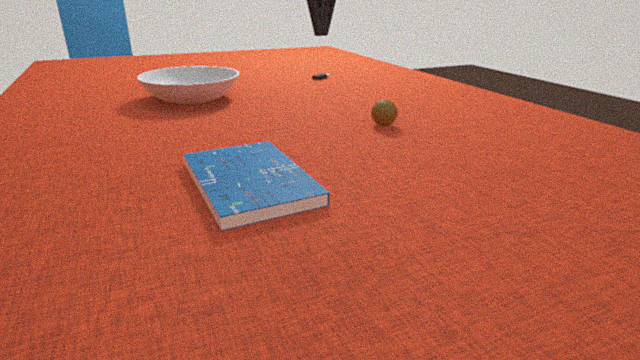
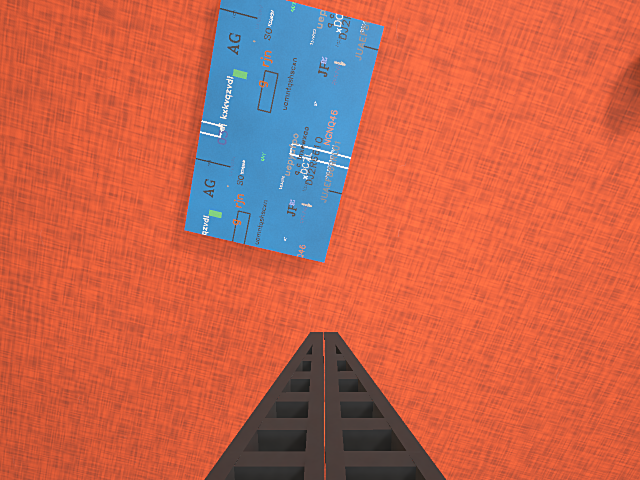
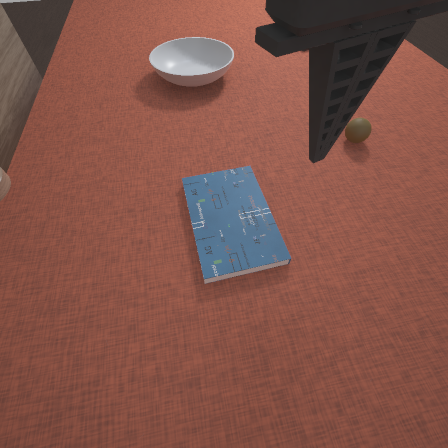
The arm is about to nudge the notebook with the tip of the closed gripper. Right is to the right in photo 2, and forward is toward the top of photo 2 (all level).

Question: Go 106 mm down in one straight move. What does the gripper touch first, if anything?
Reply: Nothing
